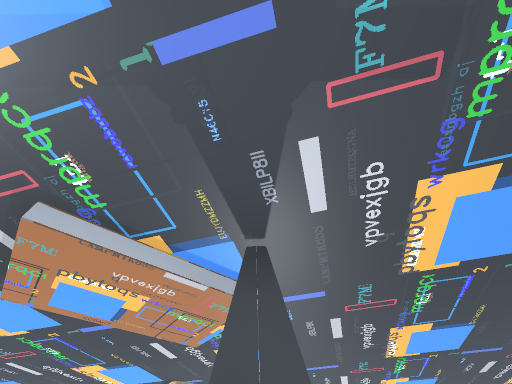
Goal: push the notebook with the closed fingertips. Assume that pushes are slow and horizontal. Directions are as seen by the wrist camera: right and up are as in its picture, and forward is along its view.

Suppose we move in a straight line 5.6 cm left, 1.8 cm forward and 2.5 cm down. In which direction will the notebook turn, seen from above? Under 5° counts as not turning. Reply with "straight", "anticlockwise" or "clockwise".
straight
